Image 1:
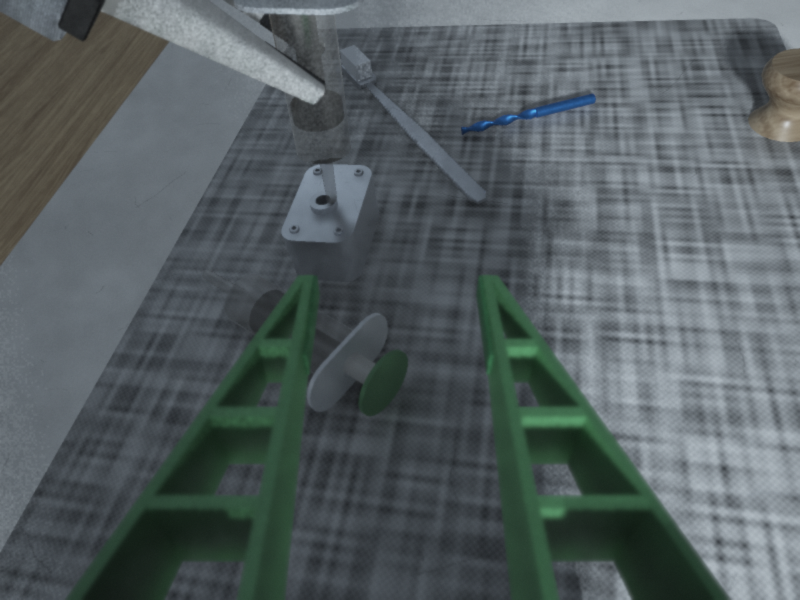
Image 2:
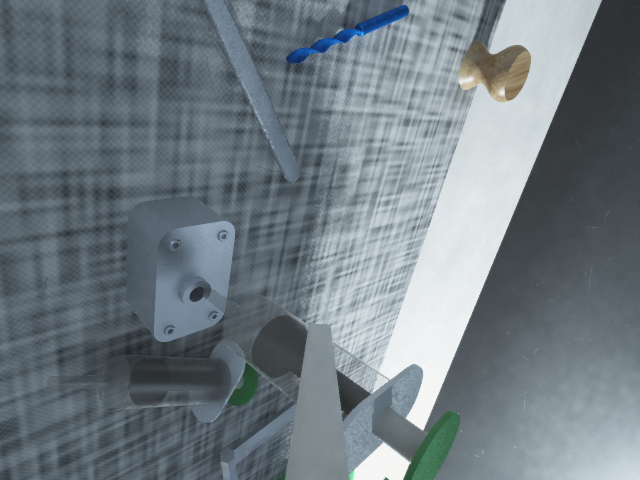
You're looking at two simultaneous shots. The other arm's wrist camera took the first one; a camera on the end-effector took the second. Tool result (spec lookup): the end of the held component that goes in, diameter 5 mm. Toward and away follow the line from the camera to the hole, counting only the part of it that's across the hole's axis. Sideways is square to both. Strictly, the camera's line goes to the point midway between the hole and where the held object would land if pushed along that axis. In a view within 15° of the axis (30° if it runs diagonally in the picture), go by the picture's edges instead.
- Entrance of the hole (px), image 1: (322, 199)
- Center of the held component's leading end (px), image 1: (332, 199)
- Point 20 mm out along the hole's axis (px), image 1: (311, 158)
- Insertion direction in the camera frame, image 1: [0.12, 0.63, 0.77]
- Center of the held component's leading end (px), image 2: (207, 292)
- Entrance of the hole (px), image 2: (197, 294)
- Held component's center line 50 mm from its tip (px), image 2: (308, 366)
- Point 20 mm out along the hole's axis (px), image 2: (229, 326)
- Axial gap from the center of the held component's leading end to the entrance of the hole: 0.3 mm
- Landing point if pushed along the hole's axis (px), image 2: (207, 292)
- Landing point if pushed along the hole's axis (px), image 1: (332, 200)
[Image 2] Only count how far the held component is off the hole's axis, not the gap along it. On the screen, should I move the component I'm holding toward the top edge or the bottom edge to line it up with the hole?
bottom
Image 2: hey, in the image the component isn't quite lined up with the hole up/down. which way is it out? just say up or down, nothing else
up
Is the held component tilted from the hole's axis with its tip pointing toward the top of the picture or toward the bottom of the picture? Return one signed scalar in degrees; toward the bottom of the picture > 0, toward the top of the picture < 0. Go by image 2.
5
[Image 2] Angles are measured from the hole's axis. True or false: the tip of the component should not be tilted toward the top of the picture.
False
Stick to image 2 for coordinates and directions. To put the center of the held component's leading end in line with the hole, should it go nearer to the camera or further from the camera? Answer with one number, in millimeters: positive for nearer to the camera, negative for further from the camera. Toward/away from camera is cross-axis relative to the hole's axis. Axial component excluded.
2.6
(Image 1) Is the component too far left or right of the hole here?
right
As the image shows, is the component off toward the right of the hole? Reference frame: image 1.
Yes
